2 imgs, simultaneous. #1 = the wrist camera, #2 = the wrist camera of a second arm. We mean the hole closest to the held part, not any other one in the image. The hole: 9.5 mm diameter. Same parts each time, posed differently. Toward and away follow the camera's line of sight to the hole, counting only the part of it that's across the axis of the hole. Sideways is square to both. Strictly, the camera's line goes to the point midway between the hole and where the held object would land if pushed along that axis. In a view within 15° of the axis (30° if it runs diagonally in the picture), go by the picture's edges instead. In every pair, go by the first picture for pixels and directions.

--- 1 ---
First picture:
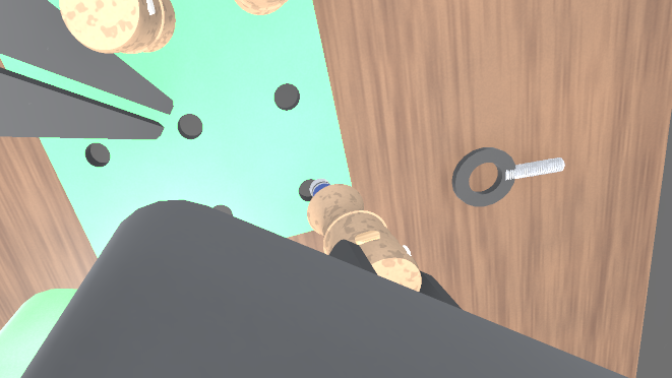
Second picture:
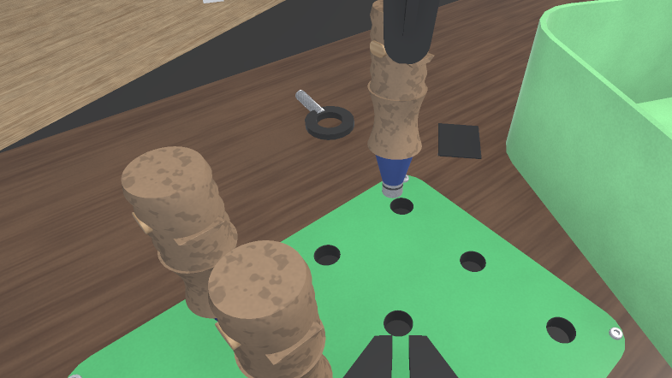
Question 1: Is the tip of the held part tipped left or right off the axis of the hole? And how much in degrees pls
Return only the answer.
3° left
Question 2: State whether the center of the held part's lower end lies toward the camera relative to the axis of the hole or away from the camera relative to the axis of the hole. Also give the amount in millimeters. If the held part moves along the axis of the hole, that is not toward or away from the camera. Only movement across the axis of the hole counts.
1.9 mm toward
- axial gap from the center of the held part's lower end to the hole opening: 7.3 mm

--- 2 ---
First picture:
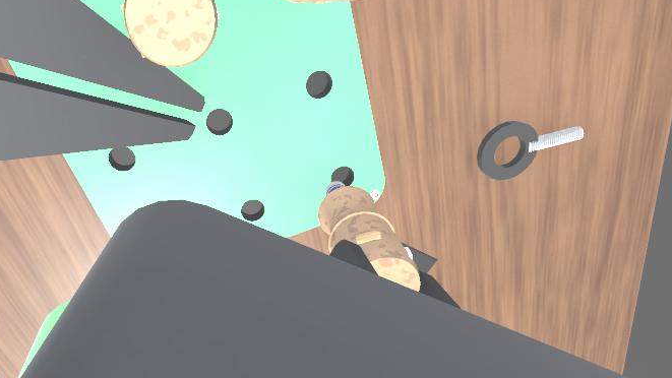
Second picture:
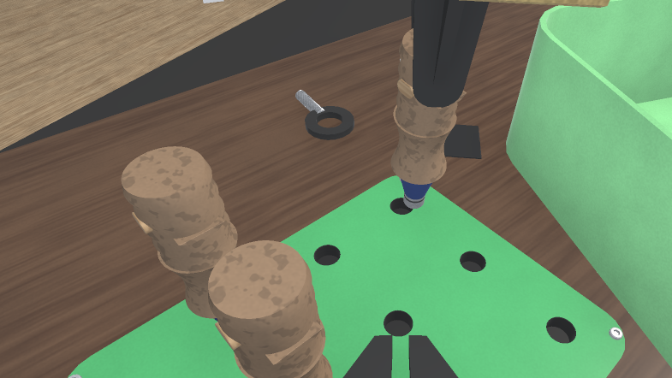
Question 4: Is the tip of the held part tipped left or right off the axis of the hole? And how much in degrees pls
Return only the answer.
7° right
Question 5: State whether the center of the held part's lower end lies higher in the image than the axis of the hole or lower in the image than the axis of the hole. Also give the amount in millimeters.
2.9 mm lower
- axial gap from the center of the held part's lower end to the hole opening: 6.1 mm

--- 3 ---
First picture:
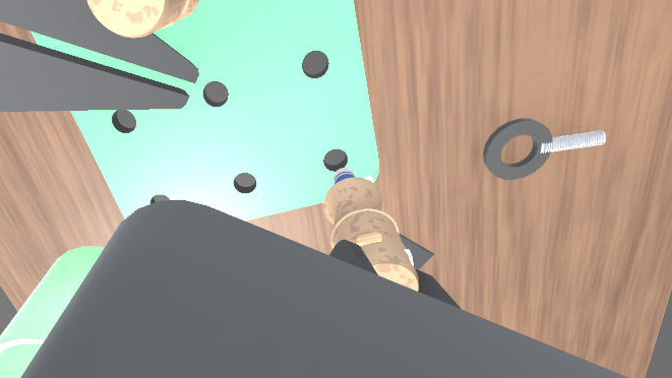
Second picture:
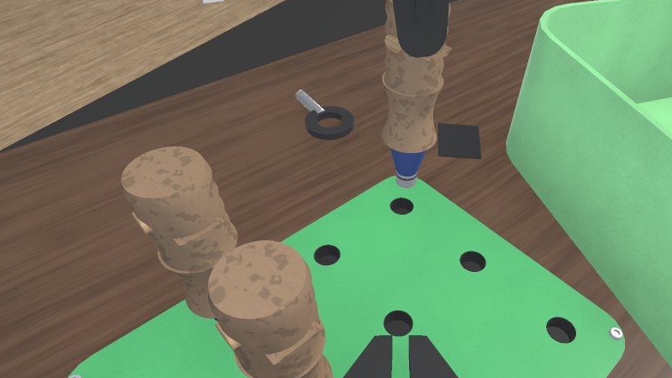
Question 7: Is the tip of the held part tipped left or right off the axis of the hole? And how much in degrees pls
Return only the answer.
0°
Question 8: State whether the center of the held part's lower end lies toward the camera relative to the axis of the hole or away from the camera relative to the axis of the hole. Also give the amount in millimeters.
2.9 mm away
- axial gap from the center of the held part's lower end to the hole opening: 11.4 mm
